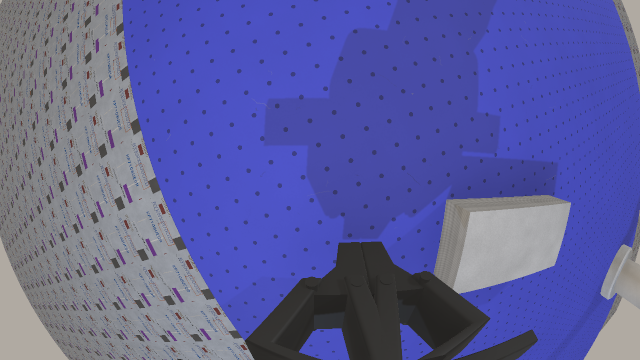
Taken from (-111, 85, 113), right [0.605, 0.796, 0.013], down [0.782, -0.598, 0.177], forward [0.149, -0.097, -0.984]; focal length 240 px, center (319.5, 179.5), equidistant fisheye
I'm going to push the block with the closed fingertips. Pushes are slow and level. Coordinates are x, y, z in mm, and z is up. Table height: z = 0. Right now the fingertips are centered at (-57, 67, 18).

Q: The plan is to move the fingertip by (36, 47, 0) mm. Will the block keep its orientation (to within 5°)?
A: Yes.

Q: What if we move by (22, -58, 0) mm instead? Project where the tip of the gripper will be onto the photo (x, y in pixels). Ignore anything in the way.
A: (291, 340)

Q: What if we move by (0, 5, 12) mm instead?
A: (372, 269)
